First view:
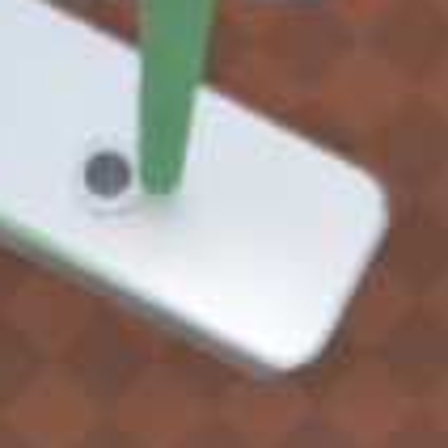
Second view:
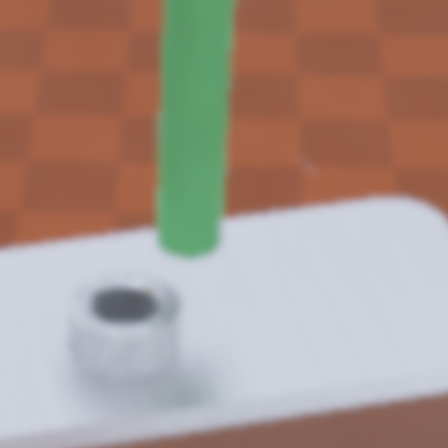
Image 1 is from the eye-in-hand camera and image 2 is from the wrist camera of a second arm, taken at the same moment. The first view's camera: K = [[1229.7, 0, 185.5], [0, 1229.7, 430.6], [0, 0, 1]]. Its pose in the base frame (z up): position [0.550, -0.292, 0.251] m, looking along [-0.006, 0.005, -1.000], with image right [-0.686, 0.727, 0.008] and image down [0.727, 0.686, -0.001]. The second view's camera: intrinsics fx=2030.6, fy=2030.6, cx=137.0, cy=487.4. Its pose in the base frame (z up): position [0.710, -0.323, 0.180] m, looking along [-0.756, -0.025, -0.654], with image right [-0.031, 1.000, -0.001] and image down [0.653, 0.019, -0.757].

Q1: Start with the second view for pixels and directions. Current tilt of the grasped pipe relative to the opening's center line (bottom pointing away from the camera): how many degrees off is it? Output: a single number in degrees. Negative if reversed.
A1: -1

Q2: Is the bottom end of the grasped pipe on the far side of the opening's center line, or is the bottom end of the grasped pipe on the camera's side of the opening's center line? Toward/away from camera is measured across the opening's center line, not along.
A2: Far side

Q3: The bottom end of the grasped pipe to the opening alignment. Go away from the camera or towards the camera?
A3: Towards
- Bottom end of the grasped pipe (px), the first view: (160, 172)
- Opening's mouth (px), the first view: (107, 173)
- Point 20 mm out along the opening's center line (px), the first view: (99, 145)
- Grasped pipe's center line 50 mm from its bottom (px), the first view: (168, 83)
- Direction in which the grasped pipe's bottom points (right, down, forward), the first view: [-0.04, 0.01, 1.00]
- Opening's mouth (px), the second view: (124, 303)
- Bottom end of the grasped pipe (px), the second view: (188, 241)
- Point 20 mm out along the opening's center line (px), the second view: (123, 147)
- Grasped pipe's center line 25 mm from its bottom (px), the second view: (197, 36)
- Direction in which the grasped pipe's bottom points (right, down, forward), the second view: [-0.02, 0.77, 0.63]
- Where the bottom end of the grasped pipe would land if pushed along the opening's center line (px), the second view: (188, 276)
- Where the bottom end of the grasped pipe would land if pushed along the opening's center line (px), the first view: (160, 178)
